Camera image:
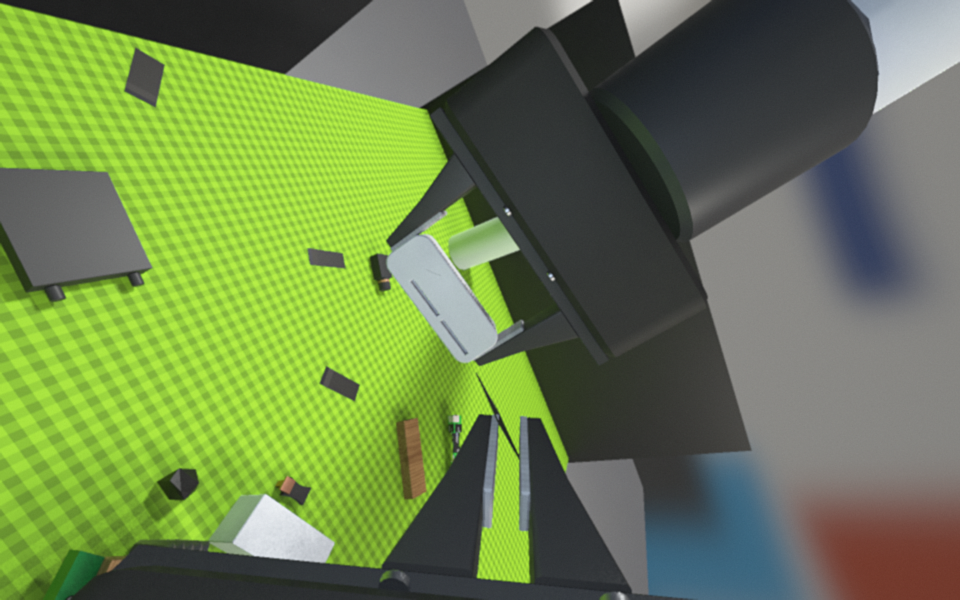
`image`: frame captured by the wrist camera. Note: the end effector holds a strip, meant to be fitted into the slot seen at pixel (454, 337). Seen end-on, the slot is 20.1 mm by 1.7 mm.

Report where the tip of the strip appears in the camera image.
(487, 391)
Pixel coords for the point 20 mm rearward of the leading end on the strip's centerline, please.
(496, 412)
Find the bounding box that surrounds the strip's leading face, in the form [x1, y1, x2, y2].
[475, 372, 497, 410]
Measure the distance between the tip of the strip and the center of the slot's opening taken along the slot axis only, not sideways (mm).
26.6
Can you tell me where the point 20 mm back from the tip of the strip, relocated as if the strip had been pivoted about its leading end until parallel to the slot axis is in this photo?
(489, 417)
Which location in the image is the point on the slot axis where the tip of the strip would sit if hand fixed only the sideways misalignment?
(450, 357)
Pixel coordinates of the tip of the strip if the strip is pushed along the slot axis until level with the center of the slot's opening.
(485, 366)
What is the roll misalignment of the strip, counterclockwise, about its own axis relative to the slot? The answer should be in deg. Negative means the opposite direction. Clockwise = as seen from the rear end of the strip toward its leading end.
-7
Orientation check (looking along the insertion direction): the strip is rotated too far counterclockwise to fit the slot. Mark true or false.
False
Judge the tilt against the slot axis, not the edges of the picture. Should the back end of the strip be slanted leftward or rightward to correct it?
It should be slanted leftward.
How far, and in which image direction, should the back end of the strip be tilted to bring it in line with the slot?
7° to the left
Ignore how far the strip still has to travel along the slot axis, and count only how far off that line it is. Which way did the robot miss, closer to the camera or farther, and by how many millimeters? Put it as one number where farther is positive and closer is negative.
+14.0 mm
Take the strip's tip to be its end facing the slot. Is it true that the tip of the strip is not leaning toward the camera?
Yes
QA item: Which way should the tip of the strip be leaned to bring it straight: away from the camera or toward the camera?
The tip should be leaned 5° toward the camera.
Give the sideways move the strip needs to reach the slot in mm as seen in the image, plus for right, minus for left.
-15.0 mm
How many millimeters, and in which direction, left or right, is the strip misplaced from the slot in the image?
15.0 mm, right
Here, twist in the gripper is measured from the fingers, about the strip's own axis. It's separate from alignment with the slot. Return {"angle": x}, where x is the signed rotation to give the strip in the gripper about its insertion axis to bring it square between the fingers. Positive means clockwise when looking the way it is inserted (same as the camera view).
{"angle": 30}
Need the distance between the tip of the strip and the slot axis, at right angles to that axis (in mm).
20.5
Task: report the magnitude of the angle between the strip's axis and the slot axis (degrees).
9
